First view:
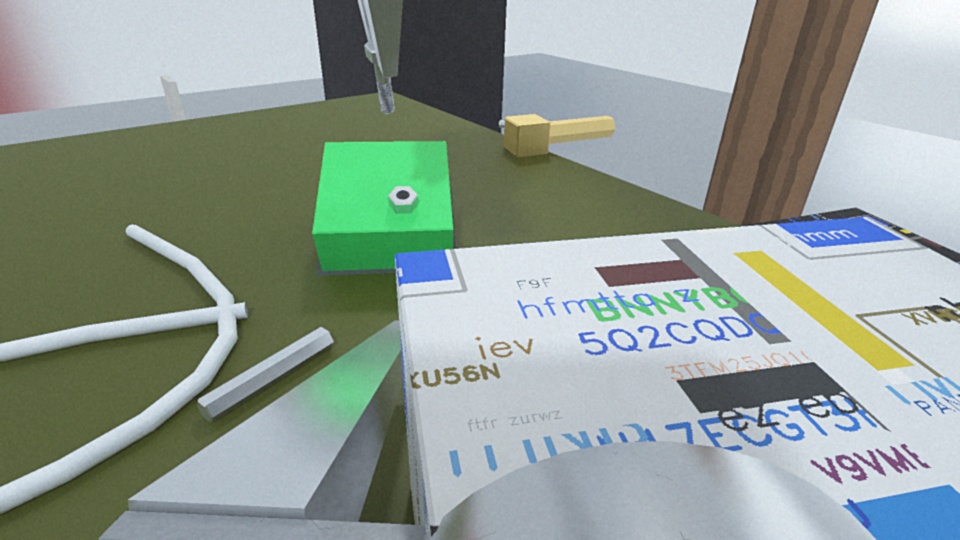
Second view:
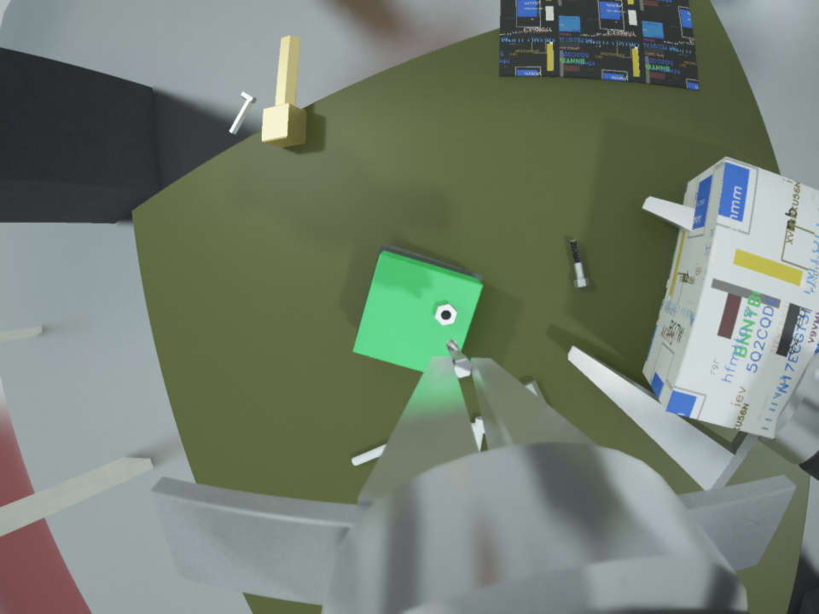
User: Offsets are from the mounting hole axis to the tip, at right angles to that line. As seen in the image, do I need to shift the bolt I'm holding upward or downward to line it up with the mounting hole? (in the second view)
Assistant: upward

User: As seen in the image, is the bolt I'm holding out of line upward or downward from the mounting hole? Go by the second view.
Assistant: downward

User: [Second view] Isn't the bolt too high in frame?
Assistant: No

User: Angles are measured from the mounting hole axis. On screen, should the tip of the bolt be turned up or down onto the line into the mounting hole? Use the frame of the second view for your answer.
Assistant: down

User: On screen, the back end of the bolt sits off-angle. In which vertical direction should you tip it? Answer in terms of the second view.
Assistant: Up

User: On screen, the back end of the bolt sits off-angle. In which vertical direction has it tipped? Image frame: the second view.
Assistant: Down

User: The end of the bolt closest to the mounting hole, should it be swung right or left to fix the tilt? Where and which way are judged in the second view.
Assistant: It should be swung right.
